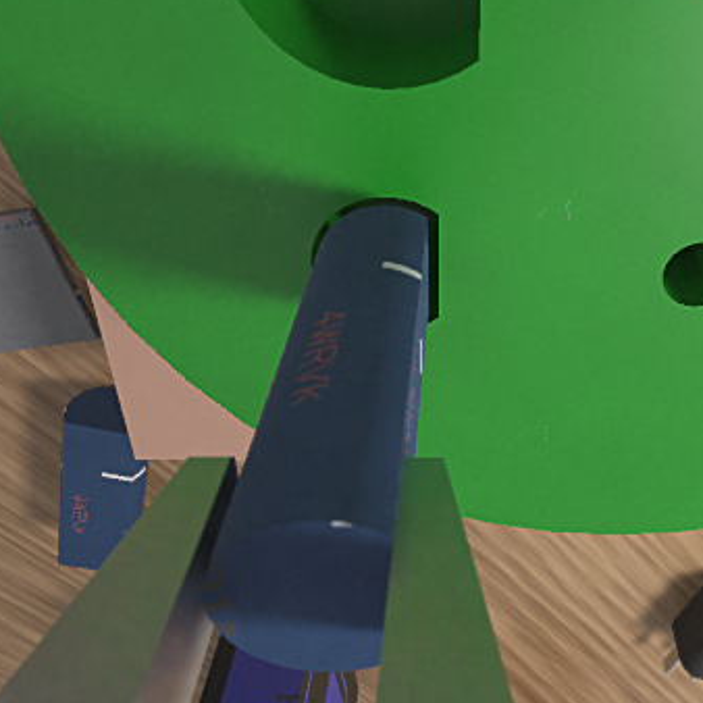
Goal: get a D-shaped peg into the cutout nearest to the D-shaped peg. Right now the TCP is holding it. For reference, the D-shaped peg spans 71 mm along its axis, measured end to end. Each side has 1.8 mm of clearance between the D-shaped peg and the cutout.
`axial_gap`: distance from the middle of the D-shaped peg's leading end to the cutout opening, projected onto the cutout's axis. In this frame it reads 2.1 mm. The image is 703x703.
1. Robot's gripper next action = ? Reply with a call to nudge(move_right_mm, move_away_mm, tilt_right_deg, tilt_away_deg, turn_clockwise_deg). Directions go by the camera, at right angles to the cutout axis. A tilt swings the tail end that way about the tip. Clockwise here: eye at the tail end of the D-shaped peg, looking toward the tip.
nudge(0.3, 1.2, 0, 0, 0)

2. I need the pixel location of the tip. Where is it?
(388, 267)

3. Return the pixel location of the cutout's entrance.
(390, 267)

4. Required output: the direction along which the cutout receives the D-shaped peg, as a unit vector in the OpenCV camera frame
[-0.04, -0.51, 0.86]

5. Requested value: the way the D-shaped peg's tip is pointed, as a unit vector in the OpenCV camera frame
[-0.05, -0.51, 0.86]

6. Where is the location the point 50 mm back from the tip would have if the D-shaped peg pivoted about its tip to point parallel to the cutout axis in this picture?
(348, 463)

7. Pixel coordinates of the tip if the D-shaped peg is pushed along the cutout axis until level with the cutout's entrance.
(389, 261)

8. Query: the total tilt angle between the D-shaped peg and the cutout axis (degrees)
0°
